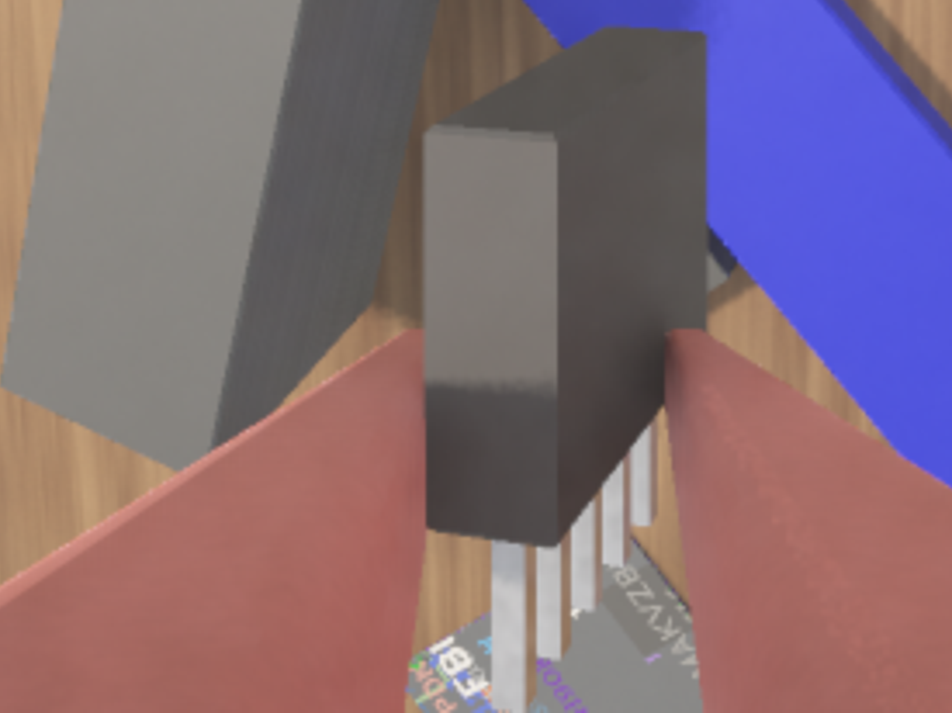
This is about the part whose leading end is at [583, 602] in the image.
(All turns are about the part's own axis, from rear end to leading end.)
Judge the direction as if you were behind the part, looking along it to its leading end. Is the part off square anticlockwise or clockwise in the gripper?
clockwise
